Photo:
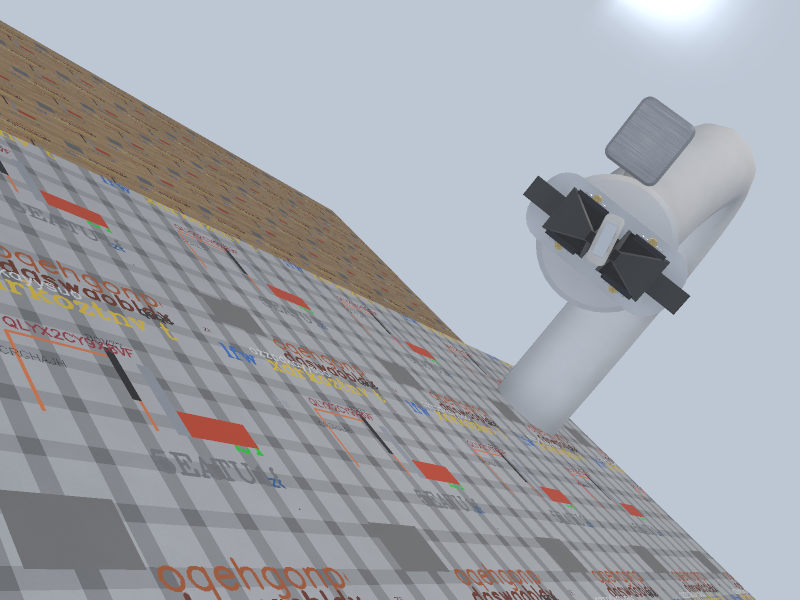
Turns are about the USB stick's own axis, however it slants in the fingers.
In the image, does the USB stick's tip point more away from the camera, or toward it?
toward
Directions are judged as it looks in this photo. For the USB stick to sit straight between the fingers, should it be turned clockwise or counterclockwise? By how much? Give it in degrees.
14° clockwise
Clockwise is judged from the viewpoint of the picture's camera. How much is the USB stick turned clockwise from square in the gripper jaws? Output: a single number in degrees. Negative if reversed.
-14
